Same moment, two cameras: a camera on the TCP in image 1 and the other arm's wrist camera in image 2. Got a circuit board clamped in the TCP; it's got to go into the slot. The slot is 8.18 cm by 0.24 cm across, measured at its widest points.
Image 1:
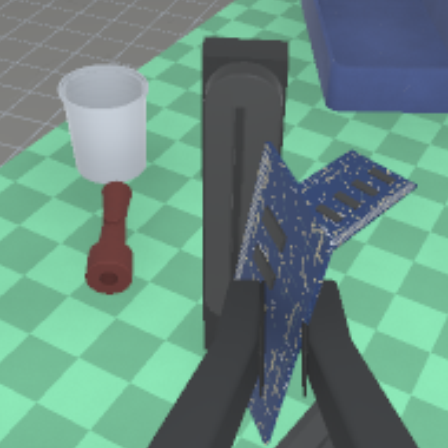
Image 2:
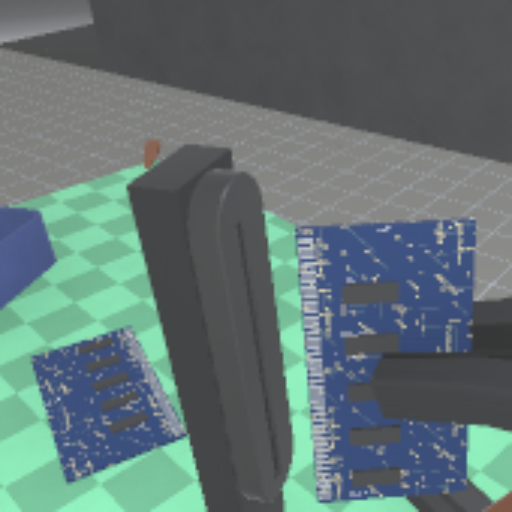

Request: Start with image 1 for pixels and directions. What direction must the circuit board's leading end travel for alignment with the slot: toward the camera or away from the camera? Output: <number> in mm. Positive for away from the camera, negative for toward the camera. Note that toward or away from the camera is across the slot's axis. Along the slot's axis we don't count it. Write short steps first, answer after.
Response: Image 1: leading end at x=242, y=252, slot at x=235, y=220
Image 2: leading end at x=307, y=378, slot at x=262, y=367
Let g be the gap along the axis, d the offset away from image 1's camera, and s the offset to the right in image 1
s ≈ 2.5 mm
In image 1 it looks 9.5 mm out along the axis: 0.65 g + 0.76 d - 0.01 s = 9.5
In image 2 it looks 11.6 mm out along the axis: 0.92 g + 0.26 d + 0.29 s = 11.6
Solving: g = 10.9 mm, d = 3.2 mm
Final answer: -3.2

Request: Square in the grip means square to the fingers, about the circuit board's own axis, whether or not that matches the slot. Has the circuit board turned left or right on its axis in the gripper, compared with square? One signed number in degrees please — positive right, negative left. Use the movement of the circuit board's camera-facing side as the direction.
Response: 13

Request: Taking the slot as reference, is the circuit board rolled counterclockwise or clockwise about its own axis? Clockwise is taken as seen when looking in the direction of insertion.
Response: clockwise
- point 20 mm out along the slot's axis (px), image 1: x=233, y=265
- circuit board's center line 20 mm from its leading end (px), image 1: x=265, y=297
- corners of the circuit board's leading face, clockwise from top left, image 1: x=263, y=146, x=269, y=146, x=224, y=337, x=220, y=338
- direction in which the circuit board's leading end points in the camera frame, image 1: [-0.38, -0.64, 0.67]
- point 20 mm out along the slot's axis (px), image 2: x=337, y=380
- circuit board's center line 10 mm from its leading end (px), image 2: x=346, y=375
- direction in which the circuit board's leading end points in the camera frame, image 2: [-0.99, 0.06, -0.09]
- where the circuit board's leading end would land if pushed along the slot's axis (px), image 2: x=268, y=371
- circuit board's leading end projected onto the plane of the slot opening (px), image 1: x=243, y=228
